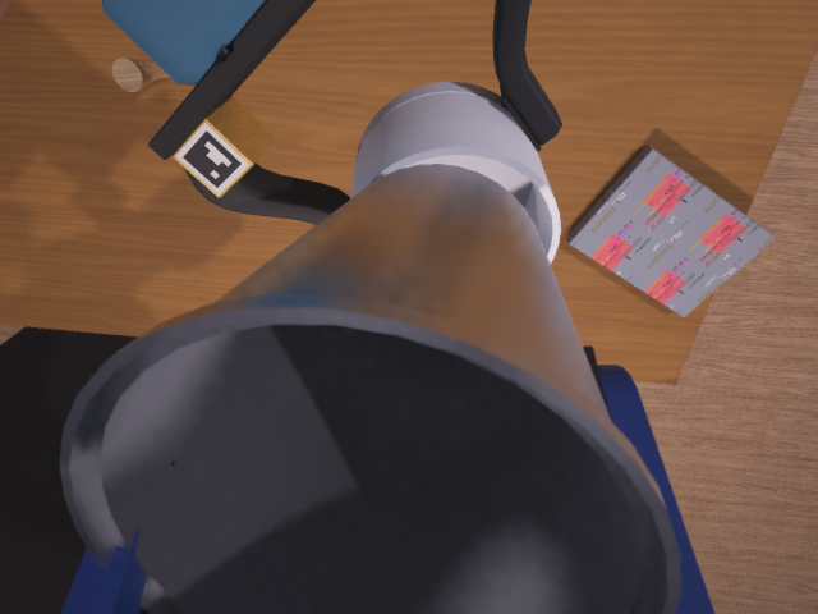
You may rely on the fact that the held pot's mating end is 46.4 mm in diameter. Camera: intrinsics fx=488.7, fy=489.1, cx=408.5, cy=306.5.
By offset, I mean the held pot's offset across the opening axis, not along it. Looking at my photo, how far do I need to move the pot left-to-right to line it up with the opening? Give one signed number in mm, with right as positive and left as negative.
+4.4 mm

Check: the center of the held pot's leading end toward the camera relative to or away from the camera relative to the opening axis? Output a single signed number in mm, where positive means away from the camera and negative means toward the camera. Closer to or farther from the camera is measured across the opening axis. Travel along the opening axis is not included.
-9.1

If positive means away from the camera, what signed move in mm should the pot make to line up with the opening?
+9.1 mm

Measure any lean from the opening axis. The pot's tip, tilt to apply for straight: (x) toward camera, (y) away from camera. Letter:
x

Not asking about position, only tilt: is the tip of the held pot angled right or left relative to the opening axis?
Right

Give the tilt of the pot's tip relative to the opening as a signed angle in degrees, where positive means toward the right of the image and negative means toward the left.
+8°

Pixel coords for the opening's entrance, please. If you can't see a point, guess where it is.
(451, 246)

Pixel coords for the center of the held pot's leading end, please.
(435, 271)

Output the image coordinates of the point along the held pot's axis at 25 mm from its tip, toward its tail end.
(418, 330)

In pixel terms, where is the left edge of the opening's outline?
(354, 254)

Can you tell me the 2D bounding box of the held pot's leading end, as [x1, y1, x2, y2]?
[333, 163, 544, 359]

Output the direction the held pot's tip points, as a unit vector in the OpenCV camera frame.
[0.16, -0.47, 0.87]

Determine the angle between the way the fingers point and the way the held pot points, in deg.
29

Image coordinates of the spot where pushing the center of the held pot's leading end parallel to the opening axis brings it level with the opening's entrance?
(432, 218)

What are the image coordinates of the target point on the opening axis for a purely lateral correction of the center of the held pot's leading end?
(456, 299)

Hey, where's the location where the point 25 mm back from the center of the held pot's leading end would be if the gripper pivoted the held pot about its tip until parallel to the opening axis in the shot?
(440, 362)
